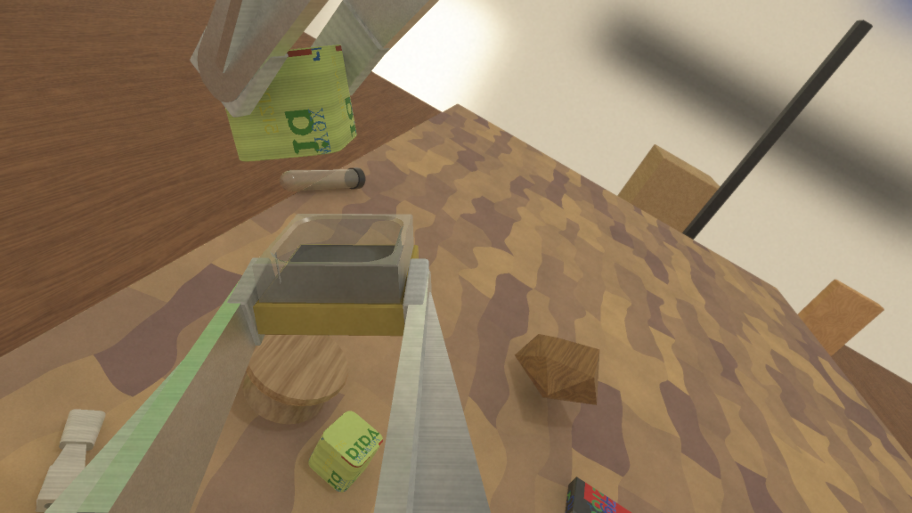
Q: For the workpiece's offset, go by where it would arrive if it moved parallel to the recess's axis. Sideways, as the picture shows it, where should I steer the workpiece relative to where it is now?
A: Further right
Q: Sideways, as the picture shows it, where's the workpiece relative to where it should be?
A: Too far left
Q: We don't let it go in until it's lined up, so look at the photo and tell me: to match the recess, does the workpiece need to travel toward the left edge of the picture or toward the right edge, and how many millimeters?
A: Toward the right edge, 9 mm
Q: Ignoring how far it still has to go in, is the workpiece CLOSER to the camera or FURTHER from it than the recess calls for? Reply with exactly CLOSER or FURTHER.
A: FURTHER
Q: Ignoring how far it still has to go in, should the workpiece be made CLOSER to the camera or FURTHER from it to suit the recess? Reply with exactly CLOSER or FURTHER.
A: CLOSER
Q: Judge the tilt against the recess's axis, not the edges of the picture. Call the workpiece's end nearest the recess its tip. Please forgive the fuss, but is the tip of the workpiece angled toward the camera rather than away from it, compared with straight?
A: Yes
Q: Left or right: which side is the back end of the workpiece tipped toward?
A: Left
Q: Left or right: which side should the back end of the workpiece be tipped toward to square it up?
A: Right
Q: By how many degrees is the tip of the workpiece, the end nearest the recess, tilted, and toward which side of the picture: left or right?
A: 5° to the right
